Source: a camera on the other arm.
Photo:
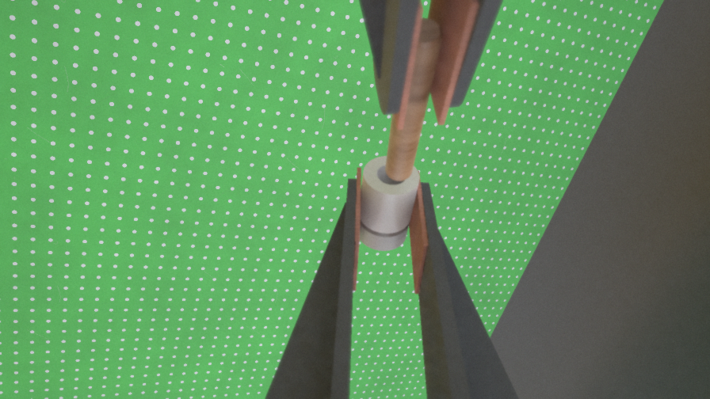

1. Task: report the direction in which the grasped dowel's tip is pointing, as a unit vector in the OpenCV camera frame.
[-0.01, 0.44, 0.90]
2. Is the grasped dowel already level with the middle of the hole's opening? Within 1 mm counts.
No
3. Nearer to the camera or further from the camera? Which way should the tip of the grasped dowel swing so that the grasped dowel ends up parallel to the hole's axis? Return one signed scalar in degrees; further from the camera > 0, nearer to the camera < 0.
-18.5
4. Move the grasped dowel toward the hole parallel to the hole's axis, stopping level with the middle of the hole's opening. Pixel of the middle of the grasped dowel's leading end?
(395, 185)
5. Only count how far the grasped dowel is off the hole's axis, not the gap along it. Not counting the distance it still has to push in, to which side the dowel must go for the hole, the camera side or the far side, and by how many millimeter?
To the far side, 4.6 mm.
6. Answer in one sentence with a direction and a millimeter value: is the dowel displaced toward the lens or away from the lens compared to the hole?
It is displaced 4.6 mm toward the lens.
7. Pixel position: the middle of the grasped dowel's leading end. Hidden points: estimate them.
(398, 170)
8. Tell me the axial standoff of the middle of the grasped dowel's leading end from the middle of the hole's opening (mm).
6.5 mm
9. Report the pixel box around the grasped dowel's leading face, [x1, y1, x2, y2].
[387, 160, 409, 179]
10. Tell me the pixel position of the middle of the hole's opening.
(391, 174)
